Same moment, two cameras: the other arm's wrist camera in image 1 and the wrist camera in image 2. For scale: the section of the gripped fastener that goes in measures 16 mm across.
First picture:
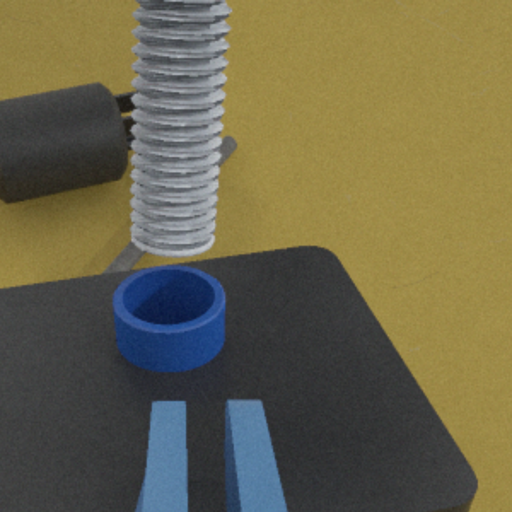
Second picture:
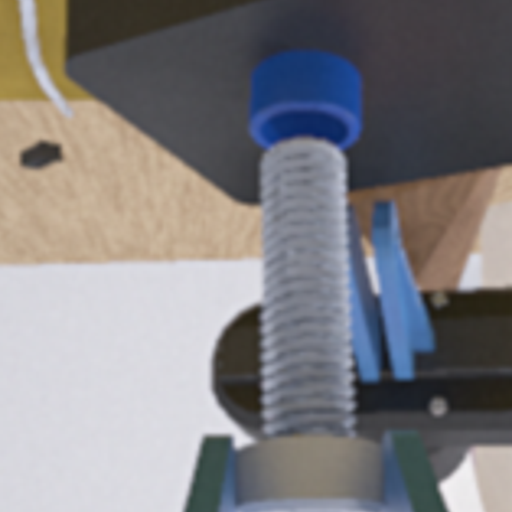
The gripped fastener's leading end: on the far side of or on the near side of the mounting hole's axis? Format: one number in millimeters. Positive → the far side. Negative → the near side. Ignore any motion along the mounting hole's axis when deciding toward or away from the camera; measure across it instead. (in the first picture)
5
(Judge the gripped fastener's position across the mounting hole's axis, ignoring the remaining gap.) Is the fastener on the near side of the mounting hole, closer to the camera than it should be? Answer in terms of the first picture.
No
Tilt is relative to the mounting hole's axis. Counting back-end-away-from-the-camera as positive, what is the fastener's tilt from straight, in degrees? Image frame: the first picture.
9 degrees
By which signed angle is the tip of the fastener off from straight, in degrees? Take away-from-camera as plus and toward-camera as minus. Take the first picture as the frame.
-9°
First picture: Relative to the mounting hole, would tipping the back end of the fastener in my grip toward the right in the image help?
No
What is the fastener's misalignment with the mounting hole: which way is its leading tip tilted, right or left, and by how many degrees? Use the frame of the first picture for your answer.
Left, 4 degrees
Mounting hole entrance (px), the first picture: (168, 296)
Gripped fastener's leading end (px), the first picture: (172, 240)
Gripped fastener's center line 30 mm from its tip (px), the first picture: (179, 68)
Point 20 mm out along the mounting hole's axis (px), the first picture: (164, 200)
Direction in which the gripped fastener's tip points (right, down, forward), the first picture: [-0.05, 0.81, 0.58]
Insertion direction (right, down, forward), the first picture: [0.02, 0.71, 0.70]
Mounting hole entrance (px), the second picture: (304, 132)
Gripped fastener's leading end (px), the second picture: (302, 163)
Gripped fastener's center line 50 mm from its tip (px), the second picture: (308, 425)
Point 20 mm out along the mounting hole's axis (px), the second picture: (302, 234)
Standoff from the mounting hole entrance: 9 mm
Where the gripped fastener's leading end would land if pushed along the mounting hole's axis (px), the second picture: (303, 118)
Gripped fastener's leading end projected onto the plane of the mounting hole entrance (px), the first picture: (173, 279)
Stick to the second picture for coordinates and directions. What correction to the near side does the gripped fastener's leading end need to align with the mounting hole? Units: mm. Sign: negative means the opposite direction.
-5
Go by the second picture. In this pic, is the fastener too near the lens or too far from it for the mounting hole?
Too near
